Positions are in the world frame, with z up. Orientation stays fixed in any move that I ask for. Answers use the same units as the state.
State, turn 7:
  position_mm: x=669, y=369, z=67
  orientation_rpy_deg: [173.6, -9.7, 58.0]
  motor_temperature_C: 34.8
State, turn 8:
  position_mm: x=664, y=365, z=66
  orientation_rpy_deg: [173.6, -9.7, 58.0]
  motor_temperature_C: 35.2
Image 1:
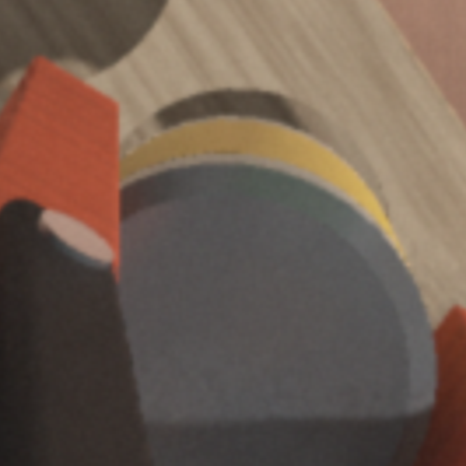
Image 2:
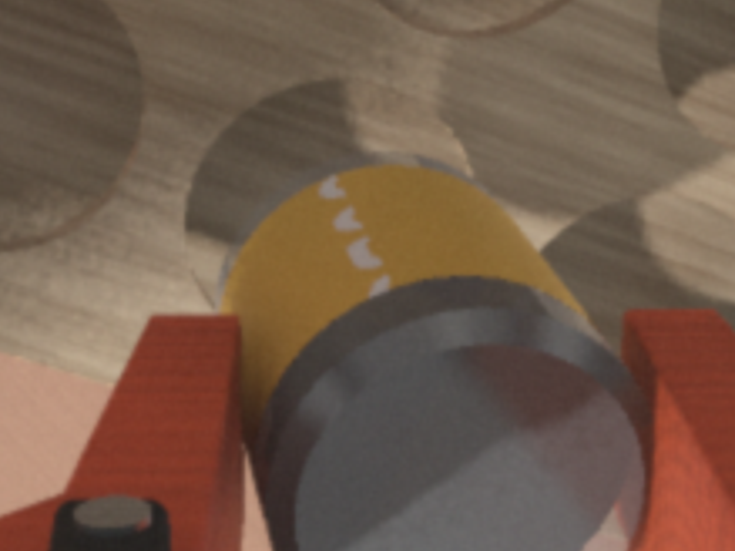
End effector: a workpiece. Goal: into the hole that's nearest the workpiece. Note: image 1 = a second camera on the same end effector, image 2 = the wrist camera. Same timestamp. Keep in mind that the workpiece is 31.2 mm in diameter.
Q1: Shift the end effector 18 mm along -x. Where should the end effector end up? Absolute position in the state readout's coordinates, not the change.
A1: x=646, y=365, z=66
